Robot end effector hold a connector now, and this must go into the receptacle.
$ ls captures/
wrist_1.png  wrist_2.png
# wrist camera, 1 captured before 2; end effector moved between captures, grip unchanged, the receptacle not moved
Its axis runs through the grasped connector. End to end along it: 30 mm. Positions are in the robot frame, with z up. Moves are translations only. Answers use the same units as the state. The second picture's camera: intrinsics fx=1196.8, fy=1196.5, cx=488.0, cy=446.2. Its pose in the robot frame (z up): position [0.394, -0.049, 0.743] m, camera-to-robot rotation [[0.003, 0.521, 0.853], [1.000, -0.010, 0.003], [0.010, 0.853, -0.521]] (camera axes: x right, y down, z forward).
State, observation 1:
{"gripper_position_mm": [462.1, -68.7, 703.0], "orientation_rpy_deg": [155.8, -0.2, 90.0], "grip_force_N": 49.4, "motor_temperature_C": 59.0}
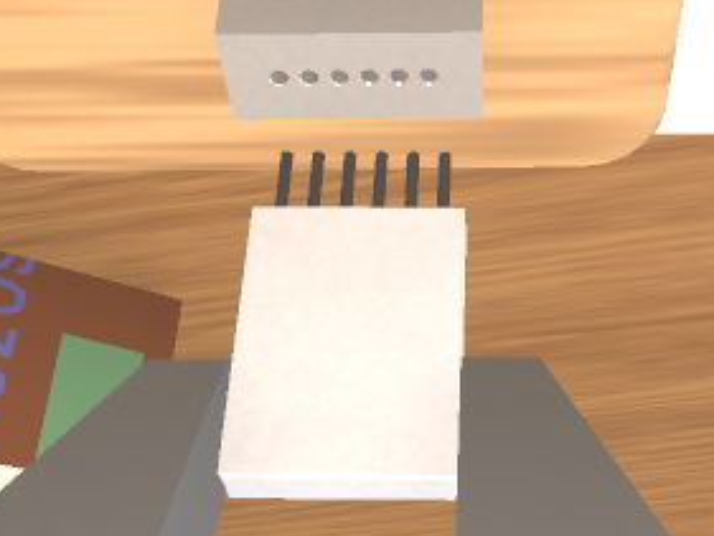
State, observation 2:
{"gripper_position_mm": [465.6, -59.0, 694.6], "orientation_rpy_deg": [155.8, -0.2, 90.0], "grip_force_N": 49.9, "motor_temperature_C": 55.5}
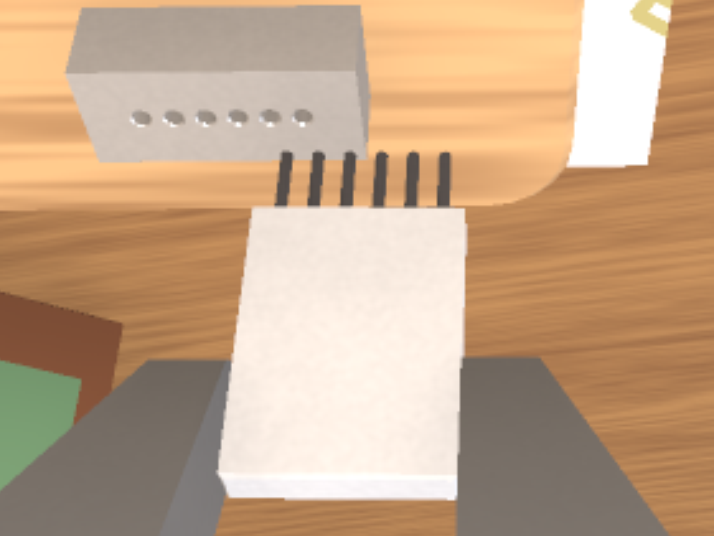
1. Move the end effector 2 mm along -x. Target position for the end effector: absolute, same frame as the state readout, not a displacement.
[463.6, -59.0, 694.6]
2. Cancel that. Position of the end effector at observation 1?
[462.1, -68.7, 703.0]
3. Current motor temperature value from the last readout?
55.5 C
